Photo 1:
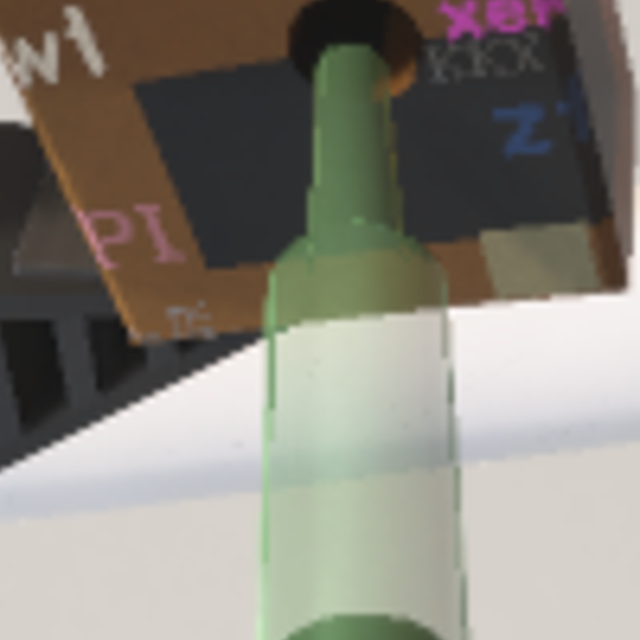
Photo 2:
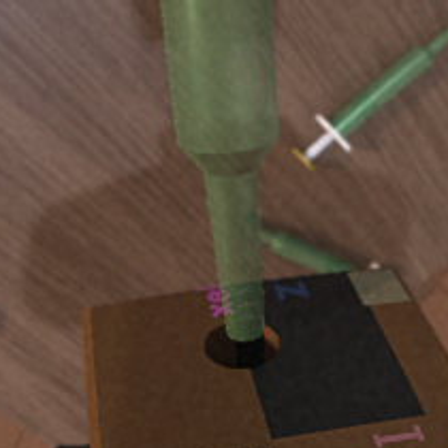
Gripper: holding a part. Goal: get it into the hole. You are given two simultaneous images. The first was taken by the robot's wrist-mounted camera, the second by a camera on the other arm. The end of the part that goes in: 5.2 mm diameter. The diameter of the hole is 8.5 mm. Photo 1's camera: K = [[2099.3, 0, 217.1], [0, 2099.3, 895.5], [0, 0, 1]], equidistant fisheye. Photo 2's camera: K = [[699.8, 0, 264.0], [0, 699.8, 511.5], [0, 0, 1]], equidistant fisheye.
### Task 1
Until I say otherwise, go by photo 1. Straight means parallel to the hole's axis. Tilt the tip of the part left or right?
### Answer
Right
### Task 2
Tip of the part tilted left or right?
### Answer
Left
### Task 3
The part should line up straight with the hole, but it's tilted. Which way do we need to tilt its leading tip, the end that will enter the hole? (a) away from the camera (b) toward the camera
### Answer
b
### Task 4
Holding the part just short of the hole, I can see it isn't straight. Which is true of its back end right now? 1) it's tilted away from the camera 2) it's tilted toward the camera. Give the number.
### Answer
2
